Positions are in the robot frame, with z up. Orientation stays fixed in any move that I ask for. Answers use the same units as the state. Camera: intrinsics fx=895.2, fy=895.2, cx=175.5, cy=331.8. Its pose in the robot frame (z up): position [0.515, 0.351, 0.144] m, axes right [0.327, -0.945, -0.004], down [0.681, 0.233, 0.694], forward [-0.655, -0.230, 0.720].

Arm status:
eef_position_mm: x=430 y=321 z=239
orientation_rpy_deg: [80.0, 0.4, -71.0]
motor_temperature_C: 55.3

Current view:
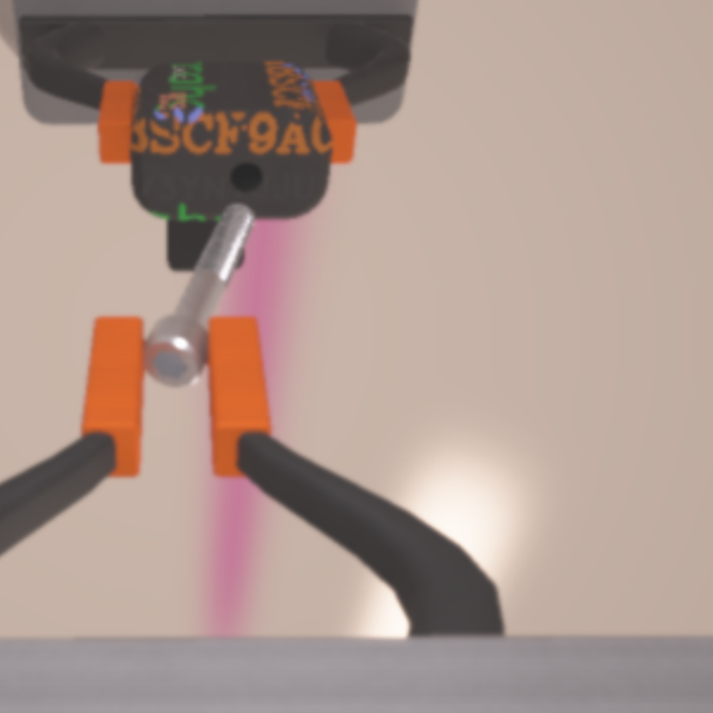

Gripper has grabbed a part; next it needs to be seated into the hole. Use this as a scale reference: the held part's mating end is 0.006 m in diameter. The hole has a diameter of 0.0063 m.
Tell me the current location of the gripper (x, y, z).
x=430 y=321 z=239
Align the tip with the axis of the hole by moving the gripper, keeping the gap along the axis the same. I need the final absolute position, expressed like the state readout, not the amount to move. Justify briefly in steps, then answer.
Now at x=430 y=321 z=239
Move by x=1 y=-2 z=1
x: 430 + 1 = 431
y: 321 - 2 = 319
z: 239 + 1 = 240
Final answer: x=431 y=319 z=240
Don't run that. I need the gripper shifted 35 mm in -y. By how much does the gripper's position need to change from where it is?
x=0 y=-35 z=0
